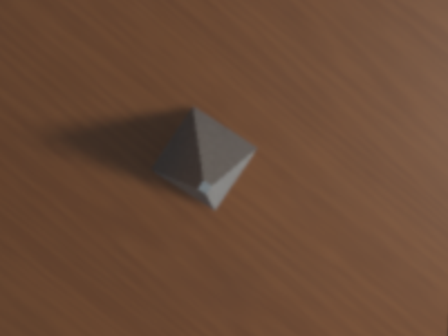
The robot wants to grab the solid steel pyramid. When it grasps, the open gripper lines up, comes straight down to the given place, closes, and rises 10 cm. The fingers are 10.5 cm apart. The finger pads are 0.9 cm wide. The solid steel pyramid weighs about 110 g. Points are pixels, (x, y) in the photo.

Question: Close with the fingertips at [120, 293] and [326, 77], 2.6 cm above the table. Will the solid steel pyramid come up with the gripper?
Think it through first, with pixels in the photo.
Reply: Way in: clear.
The fingers overlap it by 1.3 cm from their tips.
Width at the pads: 1.2 cm
Once gripped, the pads press on it about 20° from head-on.
Weight: about 110 g
Center of mass: [204, 165], 0.5 cm horizontally from the middle of where it's gripped
The pads can hold that.
Answer: Yes.
